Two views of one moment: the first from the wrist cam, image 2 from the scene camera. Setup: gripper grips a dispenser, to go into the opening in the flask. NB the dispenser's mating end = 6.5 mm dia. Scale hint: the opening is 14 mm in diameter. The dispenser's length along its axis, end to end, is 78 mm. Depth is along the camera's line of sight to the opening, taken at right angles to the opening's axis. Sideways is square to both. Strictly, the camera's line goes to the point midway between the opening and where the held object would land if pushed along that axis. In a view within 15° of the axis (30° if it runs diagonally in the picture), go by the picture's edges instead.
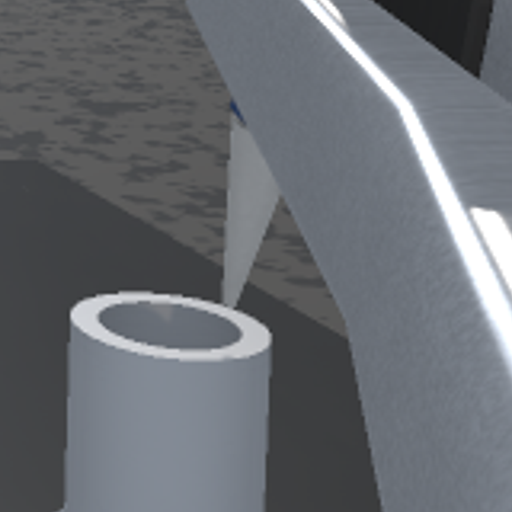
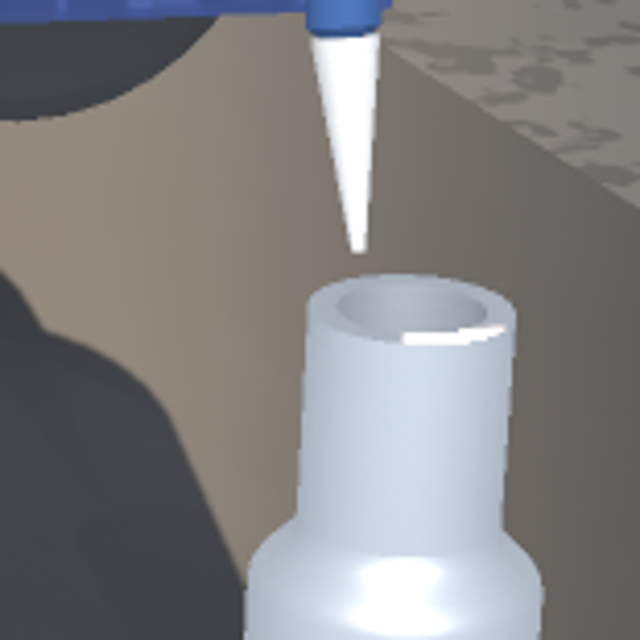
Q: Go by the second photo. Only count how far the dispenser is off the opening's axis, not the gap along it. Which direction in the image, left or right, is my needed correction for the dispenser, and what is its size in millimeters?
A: Right, 5 mm
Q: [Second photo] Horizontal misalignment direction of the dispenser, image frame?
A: left
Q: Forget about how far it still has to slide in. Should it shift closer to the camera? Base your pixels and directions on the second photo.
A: Yes
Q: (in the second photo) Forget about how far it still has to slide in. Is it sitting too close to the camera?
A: No
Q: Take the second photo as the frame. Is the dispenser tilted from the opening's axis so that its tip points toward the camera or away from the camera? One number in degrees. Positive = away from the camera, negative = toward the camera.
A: -13
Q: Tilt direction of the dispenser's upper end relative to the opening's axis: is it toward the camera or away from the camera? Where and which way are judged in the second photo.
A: Away
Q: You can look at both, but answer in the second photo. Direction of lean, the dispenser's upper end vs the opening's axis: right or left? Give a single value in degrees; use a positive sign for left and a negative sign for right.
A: 7
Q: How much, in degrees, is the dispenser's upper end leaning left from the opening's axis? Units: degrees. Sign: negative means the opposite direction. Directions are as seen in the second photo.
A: 7
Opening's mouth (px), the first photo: (168, 324)
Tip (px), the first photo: (228, 303)
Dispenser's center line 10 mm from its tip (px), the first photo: (248, 215)
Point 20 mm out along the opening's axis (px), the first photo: (175, 134)
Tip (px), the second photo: (358, 251)
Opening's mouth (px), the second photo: (411, 309)
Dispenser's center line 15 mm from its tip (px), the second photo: (348, 91)
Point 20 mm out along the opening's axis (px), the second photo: (424, 103)
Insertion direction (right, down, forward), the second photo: [0.00, 0.92, 0.39]
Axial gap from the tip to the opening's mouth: 4 mm
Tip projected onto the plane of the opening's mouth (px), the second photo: (355, 292)
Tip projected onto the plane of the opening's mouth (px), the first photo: (227, 343)
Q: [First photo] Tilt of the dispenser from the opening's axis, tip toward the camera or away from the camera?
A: Away
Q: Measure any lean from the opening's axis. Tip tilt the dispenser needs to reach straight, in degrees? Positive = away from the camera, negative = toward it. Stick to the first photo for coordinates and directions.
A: -13°
